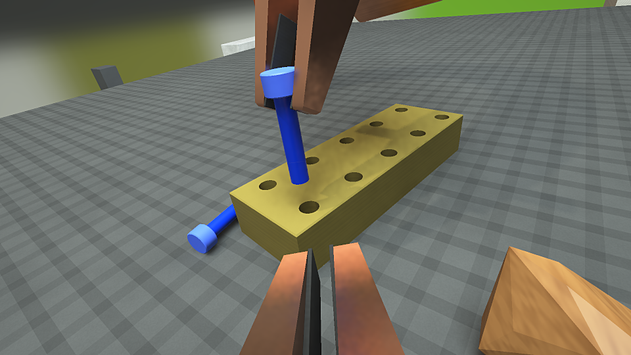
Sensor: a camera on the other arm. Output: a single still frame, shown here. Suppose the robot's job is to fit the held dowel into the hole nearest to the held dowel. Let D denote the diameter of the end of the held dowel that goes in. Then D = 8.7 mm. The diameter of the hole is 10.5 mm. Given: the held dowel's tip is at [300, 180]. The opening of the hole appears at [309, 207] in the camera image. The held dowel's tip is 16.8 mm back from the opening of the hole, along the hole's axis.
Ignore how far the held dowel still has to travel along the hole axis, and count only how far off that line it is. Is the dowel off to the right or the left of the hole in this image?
The left
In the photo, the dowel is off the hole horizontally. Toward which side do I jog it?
The right side
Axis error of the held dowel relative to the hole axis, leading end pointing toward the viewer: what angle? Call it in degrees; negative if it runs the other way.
3
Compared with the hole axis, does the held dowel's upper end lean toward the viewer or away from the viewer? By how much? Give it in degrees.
away, 3°
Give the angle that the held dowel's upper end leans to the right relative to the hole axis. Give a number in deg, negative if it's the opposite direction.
-1
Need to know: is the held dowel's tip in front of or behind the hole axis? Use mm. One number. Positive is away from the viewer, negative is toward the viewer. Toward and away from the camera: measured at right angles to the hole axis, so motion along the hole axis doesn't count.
-0.3
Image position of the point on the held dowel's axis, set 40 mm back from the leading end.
[283, 95]
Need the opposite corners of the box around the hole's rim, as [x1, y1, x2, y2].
[298, 200, 319, 213]
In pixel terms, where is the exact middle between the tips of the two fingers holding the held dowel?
[286, 110]
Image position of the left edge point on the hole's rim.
[298, 208]
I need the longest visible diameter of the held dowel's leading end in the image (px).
18 px
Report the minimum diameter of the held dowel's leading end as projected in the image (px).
8 px
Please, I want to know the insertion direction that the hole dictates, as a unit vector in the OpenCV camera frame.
[0.11, 0.84, 0.53]
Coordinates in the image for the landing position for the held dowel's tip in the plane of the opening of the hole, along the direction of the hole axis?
[304, 208]
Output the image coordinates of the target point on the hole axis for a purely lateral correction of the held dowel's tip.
[304, 178]
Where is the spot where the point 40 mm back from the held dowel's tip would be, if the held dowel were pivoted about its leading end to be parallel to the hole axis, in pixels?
[285, 96]
